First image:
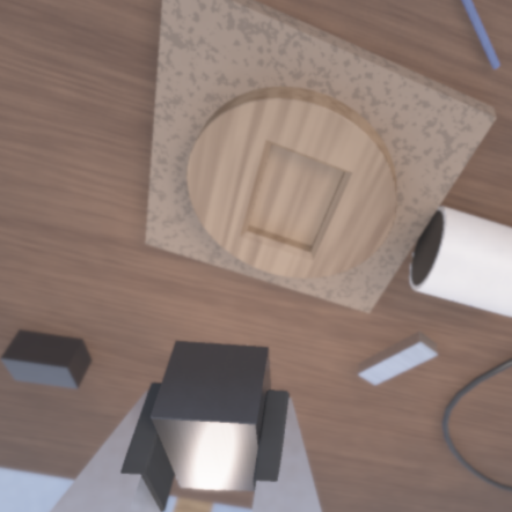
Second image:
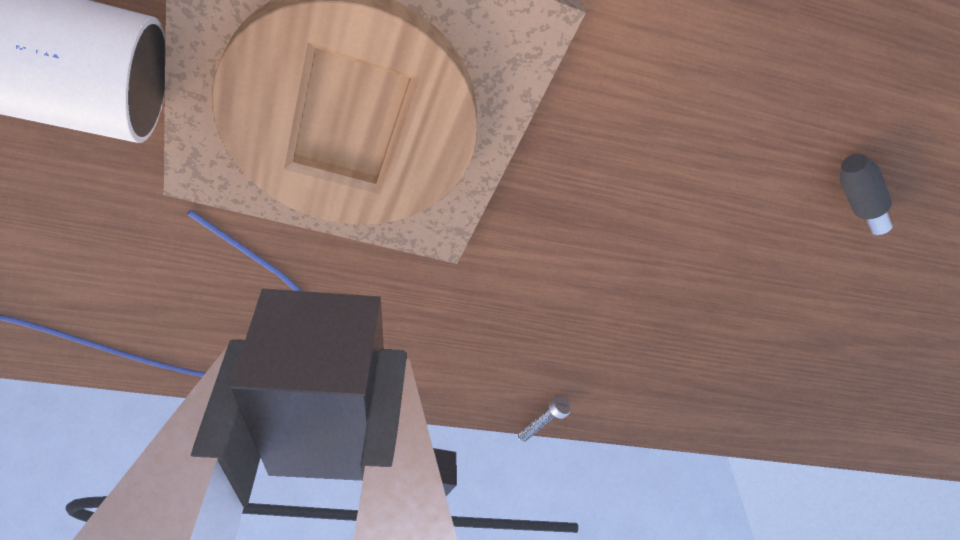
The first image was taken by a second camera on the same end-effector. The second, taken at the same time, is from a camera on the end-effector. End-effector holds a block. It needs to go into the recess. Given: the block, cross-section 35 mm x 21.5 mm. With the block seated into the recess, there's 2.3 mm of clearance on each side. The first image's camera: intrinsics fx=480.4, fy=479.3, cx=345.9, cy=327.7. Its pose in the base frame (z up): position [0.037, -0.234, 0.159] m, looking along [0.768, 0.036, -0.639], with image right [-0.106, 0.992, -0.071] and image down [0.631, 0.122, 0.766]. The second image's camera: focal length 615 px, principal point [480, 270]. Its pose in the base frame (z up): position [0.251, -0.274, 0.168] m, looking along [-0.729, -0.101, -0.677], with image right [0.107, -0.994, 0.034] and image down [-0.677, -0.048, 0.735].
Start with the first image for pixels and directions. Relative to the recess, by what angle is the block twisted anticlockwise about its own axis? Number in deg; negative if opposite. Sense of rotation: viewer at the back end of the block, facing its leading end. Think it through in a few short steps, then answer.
Across its leading end, its midline runs from [187, 382] to [271, 387]
Matched to the recess, that would run from [187, 376] to [270, 394]
So it's rolled about 16° anticlockwise
Final answer: 16
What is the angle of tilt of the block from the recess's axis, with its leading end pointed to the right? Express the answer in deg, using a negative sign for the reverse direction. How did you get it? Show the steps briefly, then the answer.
Leading end at [229, 385]
20 mm back along its center line: [214, 456]
If it were straight, that would be at [210, 457]
The difference has a component of 3.7 px to the right
At about 4.39 px/mm, that's 3.7 / 4.39 = 0.8 mm
Its back end leans asin(0.8 / 20) = 2° that way, so its leading end points to the left
Final answer: -2
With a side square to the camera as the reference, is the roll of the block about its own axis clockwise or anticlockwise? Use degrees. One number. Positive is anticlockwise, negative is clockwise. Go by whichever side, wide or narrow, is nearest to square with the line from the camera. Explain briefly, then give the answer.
Across its leading end, its midline runs from [187, 382] to [271, 387]
Square to the camera, that would run from [187, 377] to [270, 392]
So it's rolled about 12° anticlockwise
Final answer: 12
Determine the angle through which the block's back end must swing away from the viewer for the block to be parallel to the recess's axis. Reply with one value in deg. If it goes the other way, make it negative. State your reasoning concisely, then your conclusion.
If it were straight, the block would be seen about 59° from end-on
It's seen about 57° from end-on
Its back end leans 59 - 57 = 2° toward the viewer, so its leading end points away from the viewer
Final answer: 2
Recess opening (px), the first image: [292, 206]
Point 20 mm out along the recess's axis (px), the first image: [283, 242]
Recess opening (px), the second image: [347, 126]
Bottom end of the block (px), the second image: [331, 345]
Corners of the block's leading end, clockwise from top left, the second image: [262, 287], [381, 295], [386, 392], [290, 386]
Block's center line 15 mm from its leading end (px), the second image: [316, 411]
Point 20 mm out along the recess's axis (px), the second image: [339, 169]
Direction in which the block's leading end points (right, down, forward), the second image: [0.02, -0.75, 0.66]
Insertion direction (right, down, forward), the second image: [-0.03, -0.73, 0.68]
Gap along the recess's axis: 77.4 mm
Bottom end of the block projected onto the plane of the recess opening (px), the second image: [366, 126]
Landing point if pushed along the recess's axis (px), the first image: [277, 206]
